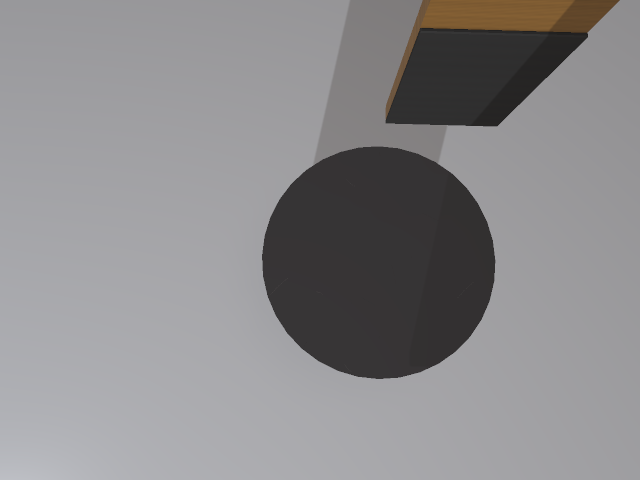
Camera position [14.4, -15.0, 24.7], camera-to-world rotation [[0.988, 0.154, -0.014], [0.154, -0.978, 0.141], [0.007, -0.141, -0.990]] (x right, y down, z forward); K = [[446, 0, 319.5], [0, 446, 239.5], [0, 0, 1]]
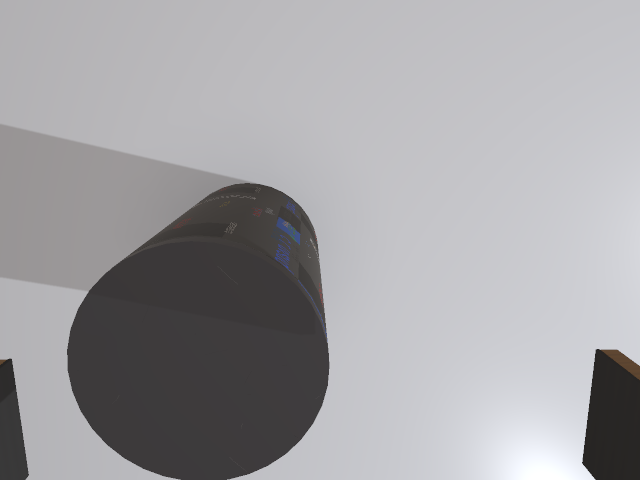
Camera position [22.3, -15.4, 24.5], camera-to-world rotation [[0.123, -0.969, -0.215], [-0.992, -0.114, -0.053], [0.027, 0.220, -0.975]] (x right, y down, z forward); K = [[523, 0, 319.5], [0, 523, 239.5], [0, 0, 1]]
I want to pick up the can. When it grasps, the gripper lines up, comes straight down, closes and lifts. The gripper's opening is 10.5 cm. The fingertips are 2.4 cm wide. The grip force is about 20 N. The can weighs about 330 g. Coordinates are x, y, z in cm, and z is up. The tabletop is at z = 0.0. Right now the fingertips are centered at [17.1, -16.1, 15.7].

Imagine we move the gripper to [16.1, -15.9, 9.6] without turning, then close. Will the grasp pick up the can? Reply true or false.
false
